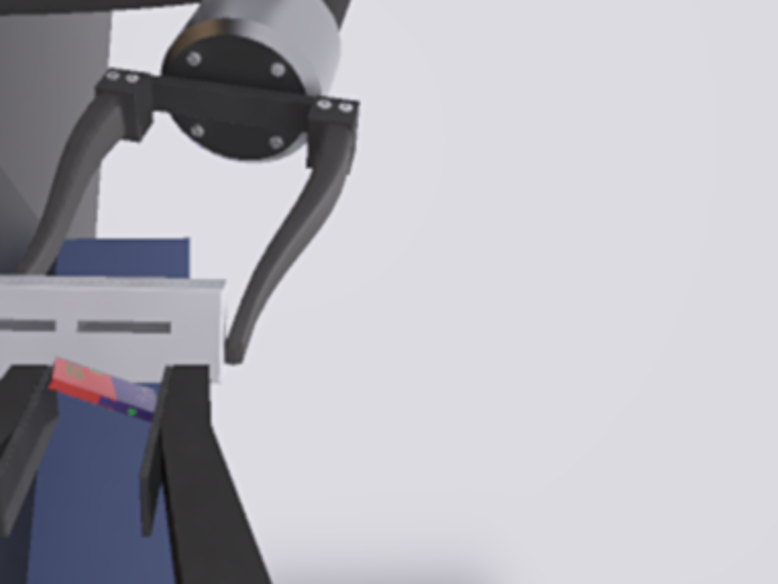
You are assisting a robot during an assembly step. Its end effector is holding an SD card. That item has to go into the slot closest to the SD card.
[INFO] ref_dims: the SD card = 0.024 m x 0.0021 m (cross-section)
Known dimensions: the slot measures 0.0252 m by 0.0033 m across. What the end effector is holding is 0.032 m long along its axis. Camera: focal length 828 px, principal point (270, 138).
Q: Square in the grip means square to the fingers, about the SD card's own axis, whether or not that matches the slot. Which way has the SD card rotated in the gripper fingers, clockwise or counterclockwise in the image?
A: Clockwise
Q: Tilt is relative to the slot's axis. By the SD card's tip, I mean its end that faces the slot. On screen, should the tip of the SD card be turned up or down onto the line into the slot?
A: up
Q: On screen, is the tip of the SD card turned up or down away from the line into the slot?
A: down
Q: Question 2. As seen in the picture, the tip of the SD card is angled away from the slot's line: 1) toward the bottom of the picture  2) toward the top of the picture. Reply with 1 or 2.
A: 1
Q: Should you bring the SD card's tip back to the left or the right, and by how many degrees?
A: The right, 13°
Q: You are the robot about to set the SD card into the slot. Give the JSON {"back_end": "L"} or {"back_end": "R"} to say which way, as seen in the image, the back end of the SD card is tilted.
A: {"back_end": "R"}
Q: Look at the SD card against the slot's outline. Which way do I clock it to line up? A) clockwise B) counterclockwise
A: B
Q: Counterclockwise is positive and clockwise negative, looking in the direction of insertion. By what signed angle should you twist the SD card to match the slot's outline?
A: +20°
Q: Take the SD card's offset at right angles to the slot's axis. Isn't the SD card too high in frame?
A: No
